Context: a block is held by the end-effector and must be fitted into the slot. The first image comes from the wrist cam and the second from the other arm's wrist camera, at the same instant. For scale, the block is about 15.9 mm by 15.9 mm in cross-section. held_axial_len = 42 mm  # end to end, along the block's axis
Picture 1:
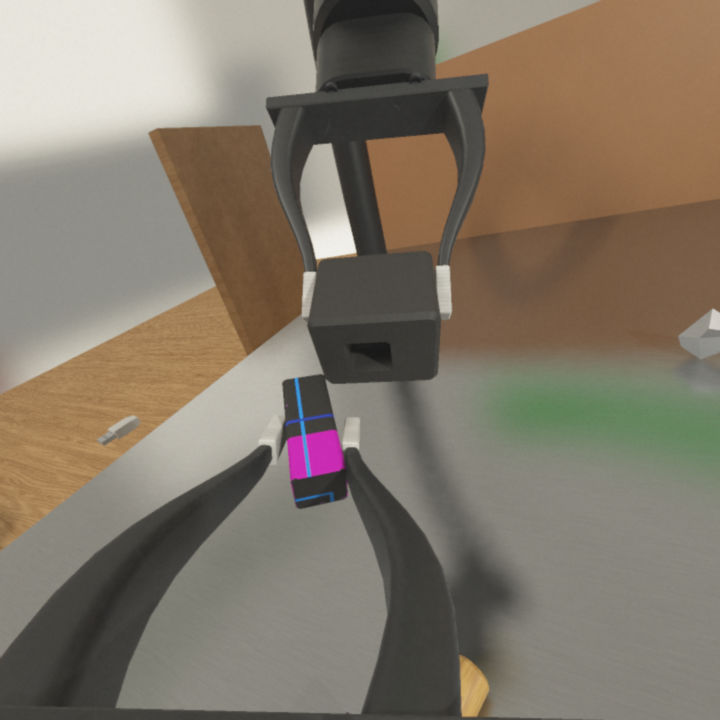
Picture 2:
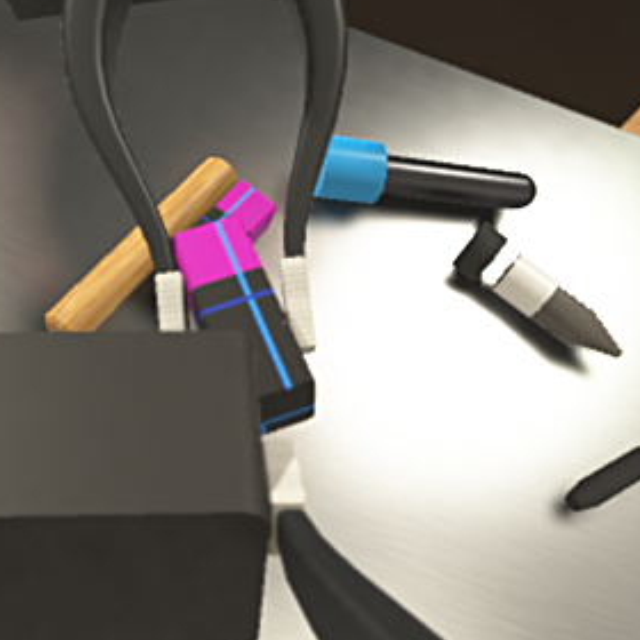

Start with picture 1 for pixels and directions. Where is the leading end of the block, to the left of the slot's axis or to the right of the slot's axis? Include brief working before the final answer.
Tip at (305, 391), slot at (368, 357)
Gap along the axis ≈ 6.6 mm
Pushed straight in, it lands at (307, 377)
Its miss has a component of 58.9 px left
Scale that way ≈ 2.65 px/mm
Offset = 58.9 / 2.65 = 22.2 mm
=> Left

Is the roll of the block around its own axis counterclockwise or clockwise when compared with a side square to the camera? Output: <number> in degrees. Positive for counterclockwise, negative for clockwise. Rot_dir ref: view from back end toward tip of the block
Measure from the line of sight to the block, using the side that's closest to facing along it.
-1

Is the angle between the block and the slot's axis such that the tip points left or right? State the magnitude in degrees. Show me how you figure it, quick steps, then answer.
Tip at (305, 391)
30 mm back along its center line: (315, 455)
If it were straight, that would be at (293, 468)
The difference has a component of 21.9 px right
At about 3.12 px/mm, that's 21.9 / 3.12 = 7.0 mm
Its back end leans asin(7.0 / 30) = 13° that way, so its tip points left
=> Left, 13°

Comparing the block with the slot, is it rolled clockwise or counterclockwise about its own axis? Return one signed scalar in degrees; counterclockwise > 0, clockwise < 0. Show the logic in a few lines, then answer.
Across its tip, its midline runs from (284, 395) to (325, 388)
Matched to the slot, that would run from (284, 397) to (325, 386)
So it's rolled about 8° clockwise
=> -8

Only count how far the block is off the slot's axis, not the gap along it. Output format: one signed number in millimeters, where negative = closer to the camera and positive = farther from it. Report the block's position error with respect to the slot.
16.1

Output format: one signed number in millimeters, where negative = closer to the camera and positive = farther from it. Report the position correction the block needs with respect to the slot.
-16.1

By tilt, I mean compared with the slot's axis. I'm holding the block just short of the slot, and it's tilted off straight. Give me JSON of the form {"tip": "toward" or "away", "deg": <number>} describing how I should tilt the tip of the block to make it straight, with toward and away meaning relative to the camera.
{"tip": "toward", "deg": 15}

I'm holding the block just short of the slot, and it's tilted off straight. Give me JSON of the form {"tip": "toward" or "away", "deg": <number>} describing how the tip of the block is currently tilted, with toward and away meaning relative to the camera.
{"tip": "away", "deg": 15}
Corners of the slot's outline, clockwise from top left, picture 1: (342, 344), (390, 341), (393, 370), (349, 372)
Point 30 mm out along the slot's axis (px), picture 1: (366, 433)
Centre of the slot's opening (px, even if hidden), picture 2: (137, 405)
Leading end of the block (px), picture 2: (277, 412)
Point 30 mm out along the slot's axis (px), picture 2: (143, 289)
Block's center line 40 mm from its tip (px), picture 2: (211, 255)
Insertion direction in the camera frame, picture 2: [0.03, 0.64, -0.77]
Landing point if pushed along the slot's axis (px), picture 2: (280, 441)

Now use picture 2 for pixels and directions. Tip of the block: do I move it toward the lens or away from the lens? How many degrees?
Toward the lens, 12°

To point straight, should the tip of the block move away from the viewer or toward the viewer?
toward
